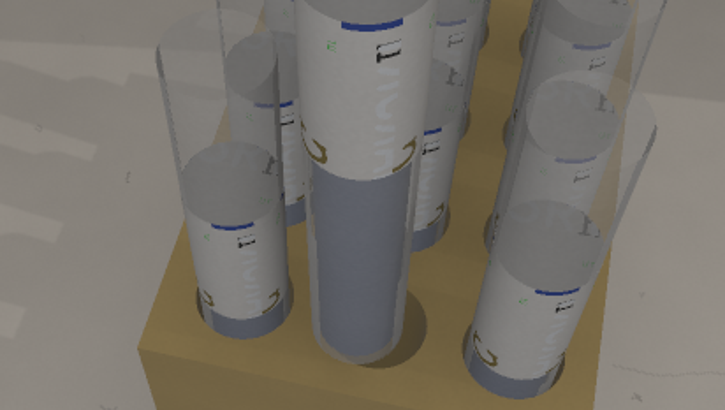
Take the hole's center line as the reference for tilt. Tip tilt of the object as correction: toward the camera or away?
As correction, the tip should be tilted 2° toward the camera.

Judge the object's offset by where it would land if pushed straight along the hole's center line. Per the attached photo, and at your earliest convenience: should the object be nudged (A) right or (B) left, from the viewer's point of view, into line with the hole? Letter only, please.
A

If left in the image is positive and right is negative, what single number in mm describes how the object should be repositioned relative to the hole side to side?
-3.4 mm

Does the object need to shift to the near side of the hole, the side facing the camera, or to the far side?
far

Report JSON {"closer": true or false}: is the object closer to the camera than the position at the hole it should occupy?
{"closer": true}
